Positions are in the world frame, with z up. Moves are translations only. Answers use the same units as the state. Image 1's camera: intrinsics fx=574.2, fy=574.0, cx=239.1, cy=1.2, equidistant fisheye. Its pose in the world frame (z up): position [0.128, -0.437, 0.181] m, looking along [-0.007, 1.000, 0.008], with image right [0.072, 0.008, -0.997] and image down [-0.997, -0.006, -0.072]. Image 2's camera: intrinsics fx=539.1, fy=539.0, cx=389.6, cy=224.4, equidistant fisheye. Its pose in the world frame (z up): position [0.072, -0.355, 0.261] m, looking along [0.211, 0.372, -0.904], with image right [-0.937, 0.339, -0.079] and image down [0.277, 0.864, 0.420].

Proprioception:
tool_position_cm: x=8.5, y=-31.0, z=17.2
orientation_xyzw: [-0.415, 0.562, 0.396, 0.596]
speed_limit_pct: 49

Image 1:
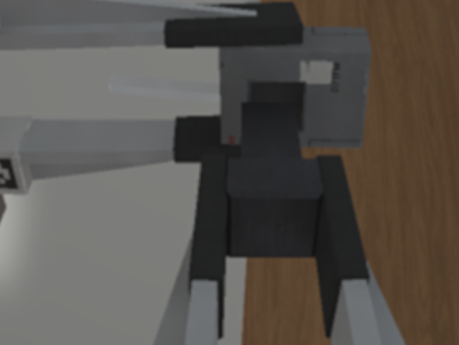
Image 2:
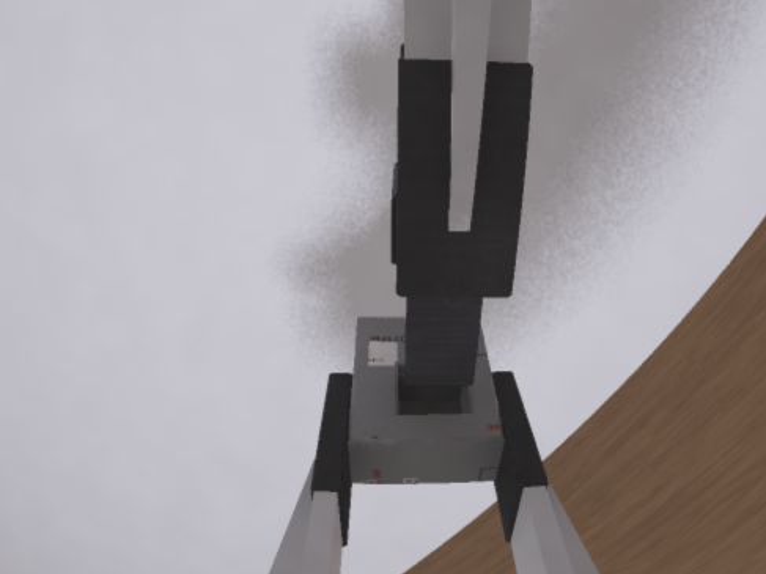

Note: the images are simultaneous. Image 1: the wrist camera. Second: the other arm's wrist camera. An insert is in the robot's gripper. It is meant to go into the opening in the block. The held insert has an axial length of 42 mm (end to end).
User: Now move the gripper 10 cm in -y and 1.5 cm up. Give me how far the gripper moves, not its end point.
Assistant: x=0.0, y=-10.0, z=1.5
